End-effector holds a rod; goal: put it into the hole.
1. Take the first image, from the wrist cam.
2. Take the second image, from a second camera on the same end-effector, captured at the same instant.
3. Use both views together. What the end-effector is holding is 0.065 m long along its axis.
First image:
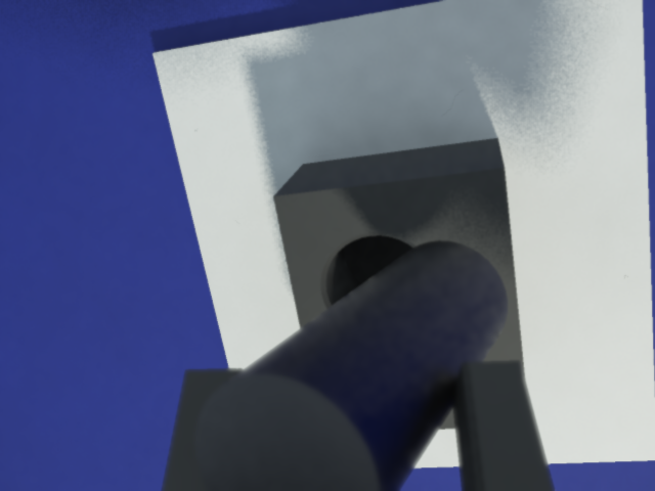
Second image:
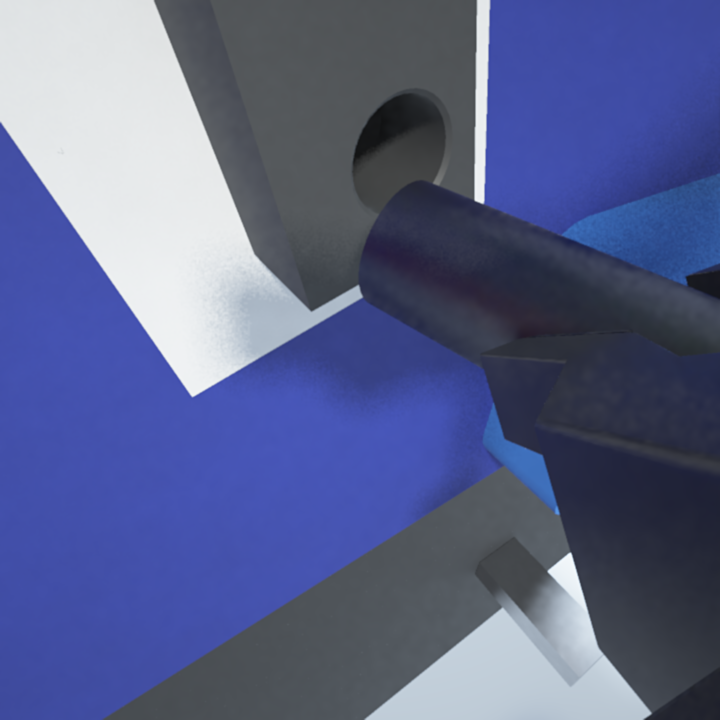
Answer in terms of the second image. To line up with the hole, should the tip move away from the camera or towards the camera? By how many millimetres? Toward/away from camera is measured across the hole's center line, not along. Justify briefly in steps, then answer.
The second image: tip at (401, 246), hole at (404, 159)
The first image: tip at (445, 300), hole at (378, 288)
Let g be the gap along the axis, d the offset away from the second image's camera, and s the offset downward in the second image
s ≈ 14.3 mm
In the second image it looks 6.1 mm out along the axis: 0.68 g + 0.73 d - 0.07 s = 6.1
In the first image it looks 13.1 mm across the axis (right is positive): -0.92 d + 0.39 s = 13.1
Solving: g = 19.2 mm, d = -8.2 mm
Answer: 8.2 mm away

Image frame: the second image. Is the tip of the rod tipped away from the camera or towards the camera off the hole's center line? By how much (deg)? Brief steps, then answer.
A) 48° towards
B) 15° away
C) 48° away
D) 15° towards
If it were straight, the rod would be seen about 47° from end-on
It's seen about 62° from end-on
Its rear end leans 62 - 47 = 15° away from the camera, so its tip points towards the camera
Answer: D

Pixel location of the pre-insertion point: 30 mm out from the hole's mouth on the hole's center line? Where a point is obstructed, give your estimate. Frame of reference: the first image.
(361, 351)

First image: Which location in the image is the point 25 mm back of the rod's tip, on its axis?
(401, 346)

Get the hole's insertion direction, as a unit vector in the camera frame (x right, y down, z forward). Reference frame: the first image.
[0.18, -0.34, 0.92]

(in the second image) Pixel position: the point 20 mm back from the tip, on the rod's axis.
(496, 292)

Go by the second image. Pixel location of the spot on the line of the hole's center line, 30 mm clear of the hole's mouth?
(509, 212)

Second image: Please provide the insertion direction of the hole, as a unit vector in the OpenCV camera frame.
[-0.56, -0.56, 0.62]

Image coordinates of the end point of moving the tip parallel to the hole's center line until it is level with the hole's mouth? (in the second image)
(345, 208)

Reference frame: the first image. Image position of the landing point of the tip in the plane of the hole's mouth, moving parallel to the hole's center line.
(447, 265)

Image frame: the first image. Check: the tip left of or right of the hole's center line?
Right

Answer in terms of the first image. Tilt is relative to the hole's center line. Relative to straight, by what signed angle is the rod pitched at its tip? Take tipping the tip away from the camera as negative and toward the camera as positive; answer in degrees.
-3°

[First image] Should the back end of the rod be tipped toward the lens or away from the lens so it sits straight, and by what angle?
Away from the lens, 3°
